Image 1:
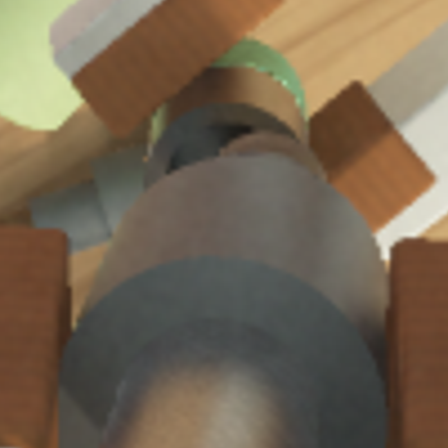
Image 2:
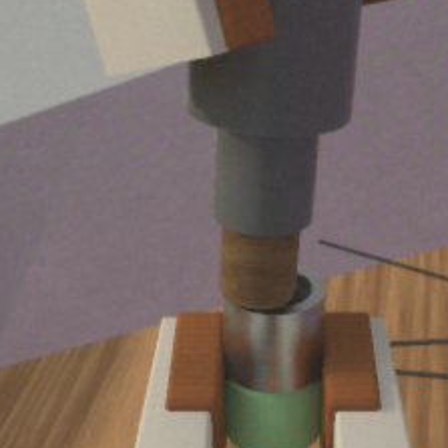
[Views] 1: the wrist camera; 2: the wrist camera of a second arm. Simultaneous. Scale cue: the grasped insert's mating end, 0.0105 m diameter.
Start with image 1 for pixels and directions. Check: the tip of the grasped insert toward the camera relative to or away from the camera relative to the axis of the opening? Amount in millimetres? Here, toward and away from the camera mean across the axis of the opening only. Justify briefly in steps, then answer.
Image 1: leading end at [267, 190], opening at [228, 183]
Image 2: leading end at [257, 291], opening at [274, 287]
Let g be the gap along the axis, d the offset away from image 1's camera, and s the offset to the right in image 1
s ≈ 3.3 mm
In image 1 it looks 0.5 mm out along the axis: 0.3 g + 0.95 d - 0.03 s = 0.5
In image 2 it looks -0.6 mm out along the axis: 0.86 g + 0.32 d - 0.39 s = -0.6
Solving: g = 0.6 mm, d = 0.4 mm
Final answer: away, 0.4 mm
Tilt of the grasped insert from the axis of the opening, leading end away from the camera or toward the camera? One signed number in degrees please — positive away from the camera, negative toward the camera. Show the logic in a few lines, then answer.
If it were straight, the grasped insert would be seen about 18° from end-on
It's seen about 18° from end-on
Its rear end leans 18 - 18 = 0°
Final answer: 0
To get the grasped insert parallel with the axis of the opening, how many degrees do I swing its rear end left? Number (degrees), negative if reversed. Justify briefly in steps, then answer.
Leading end at [267, 190]
50 mm back along its center line: [216, 428]
If it were straight, that would be at [274, 438]
The difference has a component of 58.0 px left
At about 16.01 px/mm, that's 58.0 / 16.01 = 3.6 mm
Its rear end leans asin(3.6 / 50) = 4° that way, so its leading end points right
Final answer: -4
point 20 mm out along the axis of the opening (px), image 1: [226, 264]
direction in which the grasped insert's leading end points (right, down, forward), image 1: [0.10, -0.14, 0.99]
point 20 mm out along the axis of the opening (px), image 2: [275, 154]
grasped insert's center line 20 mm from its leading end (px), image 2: [266, 153]
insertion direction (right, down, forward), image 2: [-0.01, 0.93, 0.37]
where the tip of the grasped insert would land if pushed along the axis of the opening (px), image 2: [257, 295]
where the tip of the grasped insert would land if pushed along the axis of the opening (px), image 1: [267, 188]
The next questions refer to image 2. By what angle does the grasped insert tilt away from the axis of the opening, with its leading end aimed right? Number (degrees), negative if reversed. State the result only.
-3
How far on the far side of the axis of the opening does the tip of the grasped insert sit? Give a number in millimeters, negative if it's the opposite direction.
-2.3
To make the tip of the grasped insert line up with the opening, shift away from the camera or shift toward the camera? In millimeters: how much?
away, 2.3 mm
